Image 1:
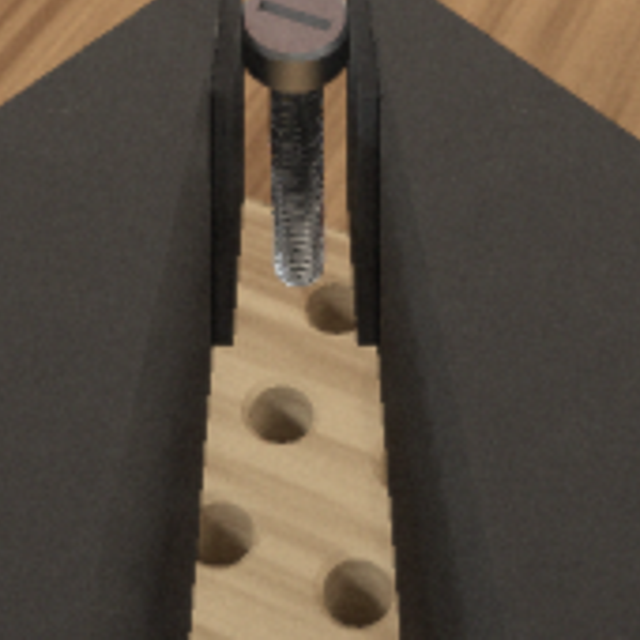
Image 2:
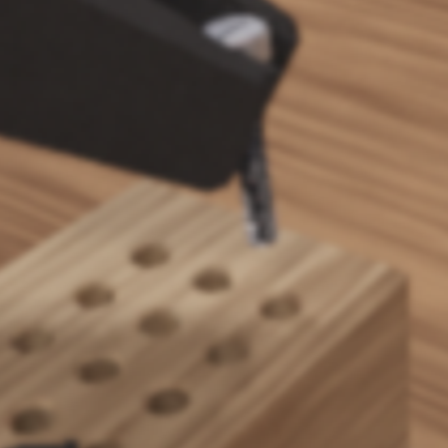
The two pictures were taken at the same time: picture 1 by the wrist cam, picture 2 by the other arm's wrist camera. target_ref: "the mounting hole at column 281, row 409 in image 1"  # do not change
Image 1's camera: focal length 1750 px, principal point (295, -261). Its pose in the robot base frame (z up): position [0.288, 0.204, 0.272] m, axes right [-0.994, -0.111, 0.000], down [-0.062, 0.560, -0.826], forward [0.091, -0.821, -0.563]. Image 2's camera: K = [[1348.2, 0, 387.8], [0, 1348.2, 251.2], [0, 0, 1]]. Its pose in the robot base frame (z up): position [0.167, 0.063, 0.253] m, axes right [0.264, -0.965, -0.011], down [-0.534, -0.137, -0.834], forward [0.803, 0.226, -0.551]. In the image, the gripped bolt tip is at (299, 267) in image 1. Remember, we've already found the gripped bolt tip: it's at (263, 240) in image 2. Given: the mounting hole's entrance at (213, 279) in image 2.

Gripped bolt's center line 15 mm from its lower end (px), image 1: (297, 140)
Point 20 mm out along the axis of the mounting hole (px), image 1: (280, 233)
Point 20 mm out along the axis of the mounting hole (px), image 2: (200, 142)
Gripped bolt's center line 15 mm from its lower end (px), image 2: (247, 132)
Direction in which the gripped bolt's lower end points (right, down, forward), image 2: [0.07, 0.84, 0.53]
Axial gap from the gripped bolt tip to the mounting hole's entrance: 7 mm
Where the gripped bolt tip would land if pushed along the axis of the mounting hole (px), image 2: (266, 290)
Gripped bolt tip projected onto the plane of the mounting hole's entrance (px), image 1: (299, 329)

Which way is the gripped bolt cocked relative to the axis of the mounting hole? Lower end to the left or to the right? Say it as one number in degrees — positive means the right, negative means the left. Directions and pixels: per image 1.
1

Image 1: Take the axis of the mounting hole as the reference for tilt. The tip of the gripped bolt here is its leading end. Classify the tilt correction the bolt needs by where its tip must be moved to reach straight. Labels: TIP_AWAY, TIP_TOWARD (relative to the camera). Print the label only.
TIP_TOWARD

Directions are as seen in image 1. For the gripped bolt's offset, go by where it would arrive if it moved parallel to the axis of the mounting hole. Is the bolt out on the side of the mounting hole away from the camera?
Yes

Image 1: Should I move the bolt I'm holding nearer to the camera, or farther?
I should move it nearer.
